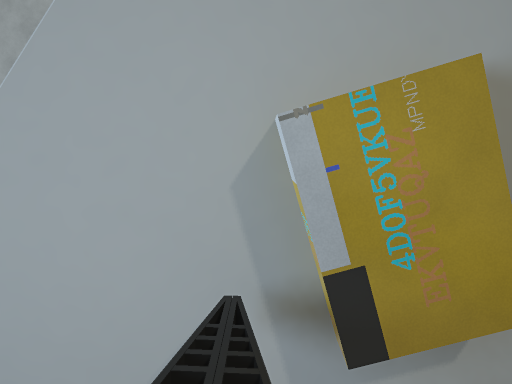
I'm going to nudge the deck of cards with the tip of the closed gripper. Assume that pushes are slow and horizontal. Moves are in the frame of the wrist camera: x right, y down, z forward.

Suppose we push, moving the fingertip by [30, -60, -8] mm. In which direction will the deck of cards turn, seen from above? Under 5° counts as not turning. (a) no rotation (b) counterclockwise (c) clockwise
c
